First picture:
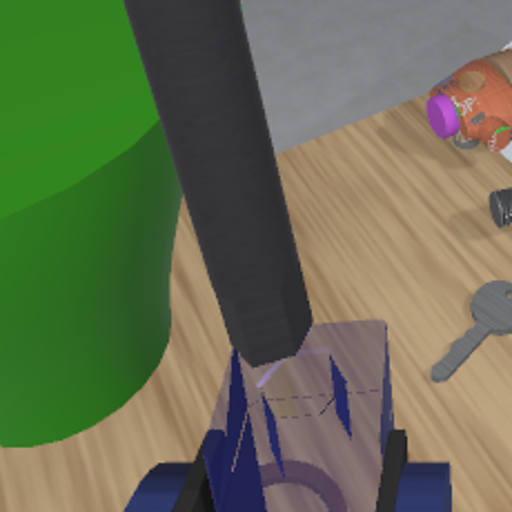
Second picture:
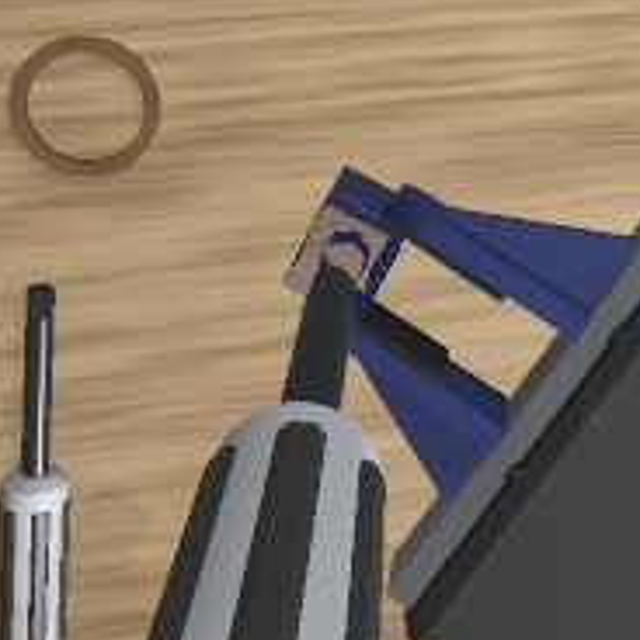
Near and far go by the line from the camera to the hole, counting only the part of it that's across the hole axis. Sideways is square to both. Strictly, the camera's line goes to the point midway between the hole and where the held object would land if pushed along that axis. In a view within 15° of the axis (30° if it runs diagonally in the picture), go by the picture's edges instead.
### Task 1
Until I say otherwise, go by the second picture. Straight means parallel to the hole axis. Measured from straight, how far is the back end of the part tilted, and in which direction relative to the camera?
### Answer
4°, away from the camera

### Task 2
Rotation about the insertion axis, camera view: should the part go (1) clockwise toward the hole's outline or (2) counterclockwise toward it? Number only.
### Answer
1

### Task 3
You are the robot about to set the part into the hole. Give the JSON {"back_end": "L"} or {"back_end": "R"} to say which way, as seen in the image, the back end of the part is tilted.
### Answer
{"back_end": "R"}

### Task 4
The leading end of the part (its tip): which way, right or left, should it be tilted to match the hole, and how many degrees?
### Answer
Right, 3°

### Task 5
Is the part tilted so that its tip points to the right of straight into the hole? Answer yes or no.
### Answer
no

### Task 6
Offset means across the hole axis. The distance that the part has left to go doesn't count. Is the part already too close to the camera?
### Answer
No
